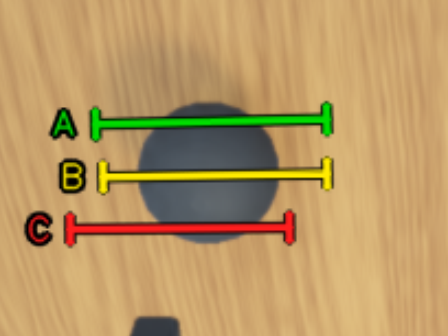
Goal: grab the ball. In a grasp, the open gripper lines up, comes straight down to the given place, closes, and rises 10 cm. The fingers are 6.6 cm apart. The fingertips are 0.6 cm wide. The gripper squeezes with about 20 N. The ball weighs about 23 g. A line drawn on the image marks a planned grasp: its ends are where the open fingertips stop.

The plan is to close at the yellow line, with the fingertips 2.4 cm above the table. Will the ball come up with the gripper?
Yes.
